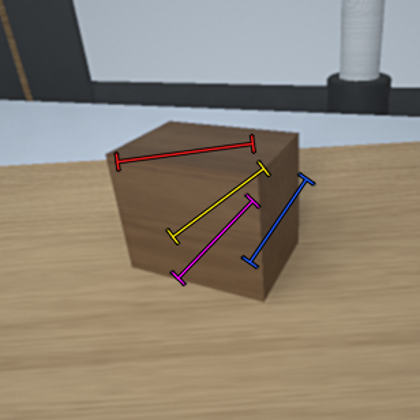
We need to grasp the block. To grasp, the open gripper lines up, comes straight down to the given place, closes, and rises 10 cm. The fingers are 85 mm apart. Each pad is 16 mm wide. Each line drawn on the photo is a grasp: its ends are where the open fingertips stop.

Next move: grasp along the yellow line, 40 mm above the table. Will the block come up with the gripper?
Yes
